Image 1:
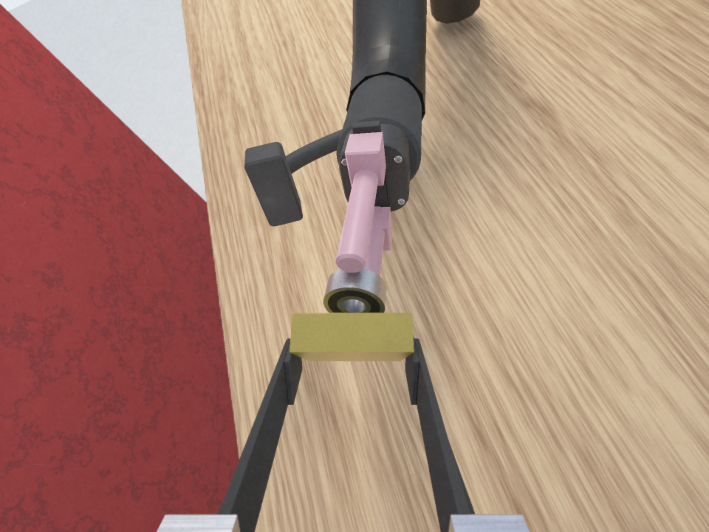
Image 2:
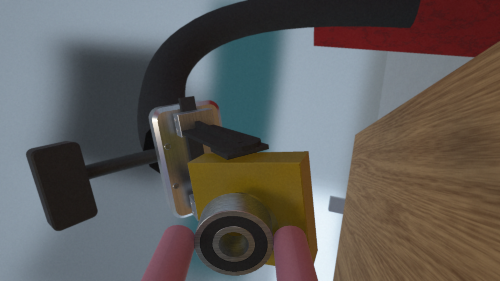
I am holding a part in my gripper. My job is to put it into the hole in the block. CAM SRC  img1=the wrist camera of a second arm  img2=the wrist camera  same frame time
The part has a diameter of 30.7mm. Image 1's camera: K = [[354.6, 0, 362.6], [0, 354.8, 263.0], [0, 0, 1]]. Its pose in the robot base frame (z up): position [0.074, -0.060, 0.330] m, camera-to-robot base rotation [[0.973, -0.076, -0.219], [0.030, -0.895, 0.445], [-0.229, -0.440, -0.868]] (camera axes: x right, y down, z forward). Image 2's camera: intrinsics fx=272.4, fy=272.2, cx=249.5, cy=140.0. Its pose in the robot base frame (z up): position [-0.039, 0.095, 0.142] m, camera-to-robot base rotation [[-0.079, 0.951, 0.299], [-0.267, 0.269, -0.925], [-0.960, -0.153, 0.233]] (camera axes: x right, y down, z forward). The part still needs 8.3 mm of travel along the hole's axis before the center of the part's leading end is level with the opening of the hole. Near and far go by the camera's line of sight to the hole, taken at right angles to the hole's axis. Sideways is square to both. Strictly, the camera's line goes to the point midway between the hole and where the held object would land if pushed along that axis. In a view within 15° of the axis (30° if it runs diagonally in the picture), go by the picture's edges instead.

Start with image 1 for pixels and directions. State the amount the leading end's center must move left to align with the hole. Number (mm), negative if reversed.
-5
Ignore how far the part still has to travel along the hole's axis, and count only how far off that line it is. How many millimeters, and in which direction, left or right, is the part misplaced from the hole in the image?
5 mm, left
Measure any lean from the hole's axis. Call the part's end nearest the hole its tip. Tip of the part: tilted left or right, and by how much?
Left by 7°
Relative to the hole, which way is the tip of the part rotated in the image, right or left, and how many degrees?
Left, 7 degrees
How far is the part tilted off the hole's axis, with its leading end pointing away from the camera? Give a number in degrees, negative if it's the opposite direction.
-22
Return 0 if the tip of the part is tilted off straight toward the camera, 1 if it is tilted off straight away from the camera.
0
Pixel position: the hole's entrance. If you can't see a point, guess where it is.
[363, 323]
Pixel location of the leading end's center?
[353, 306]
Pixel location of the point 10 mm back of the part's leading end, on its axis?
[356, 290]
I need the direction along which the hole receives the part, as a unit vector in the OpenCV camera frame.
[0.00, 0.94, -0.33]
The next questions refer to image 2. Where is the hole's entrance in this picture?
[245, 224]
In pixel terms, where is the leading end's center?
[235, 224]
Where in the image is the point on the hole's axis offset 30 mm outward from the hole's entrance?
[211, 267]
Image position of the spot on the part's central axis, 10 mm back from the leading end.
[234, 240]
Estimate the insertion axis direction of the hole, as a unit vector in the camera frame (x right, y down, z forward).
[0.39, -0.25, 0.89]
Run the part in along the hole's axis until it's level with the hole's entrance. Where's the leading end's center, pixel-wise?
[243, 215]
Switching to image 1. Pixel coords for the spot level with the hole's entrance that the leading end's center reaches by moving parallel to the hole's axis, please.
[353, 323]
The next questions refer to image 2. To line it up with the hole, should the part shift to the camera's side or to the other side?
the other side
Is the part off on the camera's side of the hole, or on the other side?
the camera's side
